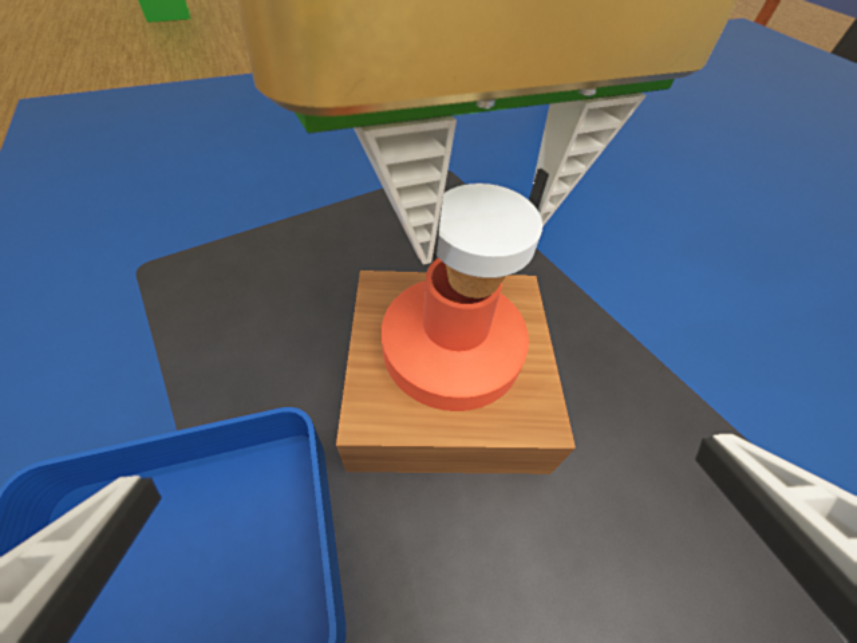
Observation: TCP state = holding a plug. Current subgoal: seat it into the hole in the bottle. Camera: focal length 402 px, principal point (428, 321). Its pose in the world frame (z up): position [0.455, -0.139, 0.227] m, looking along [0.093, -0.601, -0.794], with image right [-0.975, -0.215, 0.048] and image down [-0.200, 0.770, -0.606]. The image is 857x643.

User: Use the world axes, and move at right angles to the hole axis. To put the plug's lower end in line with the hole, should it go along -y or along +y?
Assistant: -y
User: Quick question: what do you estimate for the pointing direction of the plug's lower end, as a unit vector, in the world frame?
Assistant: [0.00, 0.00, -1.00]
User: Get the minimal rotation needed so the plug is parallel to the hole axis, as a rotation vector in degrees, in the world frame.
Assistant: [0, 0, 0]
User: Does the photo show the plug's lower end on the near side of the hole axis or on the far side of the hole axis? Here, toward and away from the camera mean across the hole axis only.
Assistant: Near side
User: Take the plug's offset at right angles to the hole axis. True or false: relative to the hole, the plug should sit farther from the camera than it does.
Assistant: True
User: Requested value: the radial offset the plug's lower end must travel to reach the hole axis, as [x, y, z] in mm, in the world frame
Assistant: [4.4, -5.5, 0.0]
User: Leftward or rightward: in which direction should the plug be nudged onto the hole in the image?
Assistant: Leftward
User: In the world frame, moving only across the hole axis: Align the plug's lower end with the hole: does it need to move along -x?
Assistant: No
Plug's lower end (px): (474, 278)
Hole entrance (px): (464, 279)
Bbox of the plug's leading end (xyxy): [448, 259, 500, 297]
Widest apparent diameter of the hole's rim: 65 px
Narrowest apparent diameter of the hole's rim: 47 px
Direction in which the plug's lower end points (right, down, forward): [-0.05, 0.61, 0.79]
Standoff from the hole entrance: 7.5 mm
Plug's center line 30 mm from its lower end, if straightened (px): (485, 221)
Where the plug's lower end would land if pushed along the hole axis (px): (471, 289)
